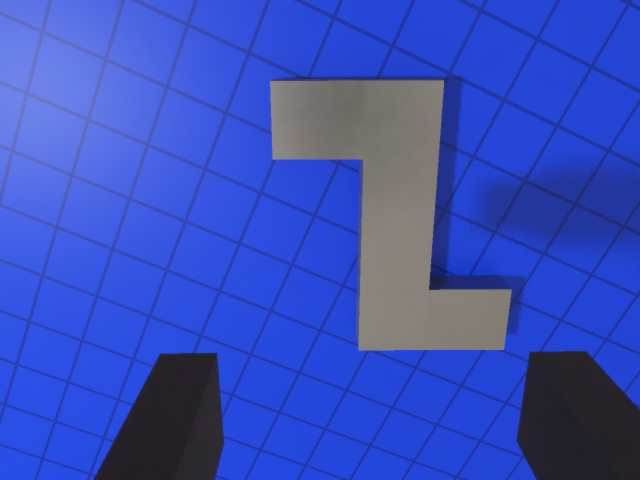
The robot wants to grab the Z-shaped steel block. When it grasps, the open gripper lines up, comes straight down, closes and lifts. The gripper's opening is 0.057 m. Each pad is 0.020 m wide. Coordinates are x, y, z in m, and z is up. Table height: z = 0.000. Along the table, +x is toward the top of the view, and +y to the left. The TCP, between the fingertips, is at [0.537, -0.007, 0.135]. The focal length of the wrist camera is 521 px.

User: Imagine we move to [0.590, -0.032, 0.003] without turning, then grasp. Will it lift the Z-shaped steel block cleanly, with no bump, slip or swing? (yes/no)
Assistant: no

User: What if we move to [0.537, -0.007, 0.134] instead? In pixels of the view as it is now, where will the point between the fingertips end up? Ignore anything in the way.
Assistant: [368, 389]
